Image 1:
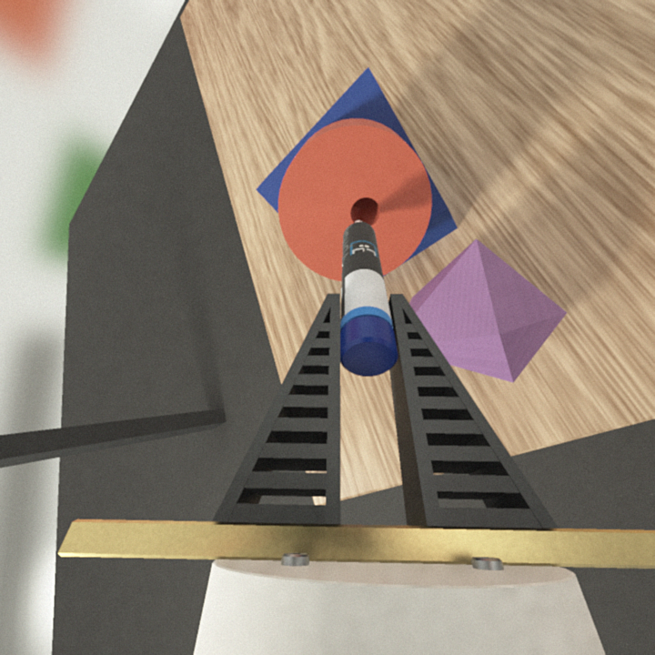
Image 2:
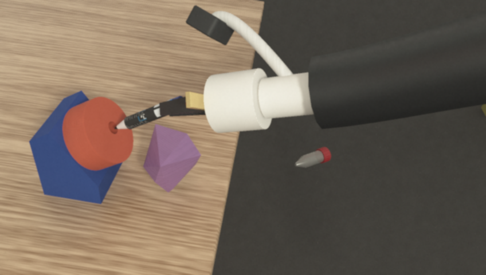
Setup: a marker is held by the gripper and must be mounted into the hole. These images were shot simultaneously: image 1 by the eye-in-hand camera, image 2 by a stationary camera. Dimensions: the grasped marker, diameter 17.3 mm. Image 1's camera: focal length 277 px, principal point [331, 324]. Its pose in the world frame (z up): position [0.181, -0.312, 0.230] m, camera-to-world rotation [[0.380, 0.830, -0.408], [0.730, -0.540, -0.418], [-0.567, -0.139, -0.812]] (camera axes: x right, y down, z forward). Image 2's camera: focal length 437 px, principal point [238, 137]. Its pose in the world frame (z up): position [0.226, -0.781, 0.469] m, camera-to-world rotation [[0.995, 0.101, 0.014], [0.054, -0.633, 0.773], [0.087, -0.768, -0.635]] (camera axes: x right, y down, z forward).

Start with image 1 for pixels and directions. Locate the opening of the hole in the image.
[365, 212]
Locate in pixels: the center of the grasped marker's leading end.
[357, 221]
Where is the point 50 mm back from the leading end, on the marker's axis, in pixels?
[361, 262]
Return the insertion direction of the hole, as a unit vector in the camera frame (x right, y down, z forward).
[0.04, -0.66, 0.75]
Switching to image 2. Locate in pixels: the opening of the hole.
[113, 127]
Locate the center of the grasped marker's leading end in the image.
[114, 128]
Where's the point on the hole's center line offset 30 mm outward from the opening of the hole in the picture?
[130, 120]
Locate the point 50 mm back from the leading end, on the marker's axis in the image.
[144, 117]
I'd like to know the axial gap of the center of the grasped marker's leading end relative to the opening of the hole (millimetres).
5 mm
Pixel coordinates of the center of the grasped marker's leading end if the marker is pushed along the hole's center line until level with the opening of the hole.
[111, 129]
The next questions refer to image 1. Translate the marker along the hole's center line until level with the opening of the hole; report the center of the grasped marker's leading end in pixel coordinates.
[357, 217]
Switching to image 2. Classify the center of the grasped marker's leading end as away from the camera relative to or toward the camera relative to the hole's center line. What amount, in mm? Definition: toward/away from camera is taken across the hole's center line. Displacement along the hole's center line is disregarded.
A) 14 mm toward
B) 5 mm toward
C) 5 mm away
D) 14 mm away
B
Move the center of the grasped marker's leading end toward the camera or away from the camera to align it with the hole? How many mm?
Away, 5 mm
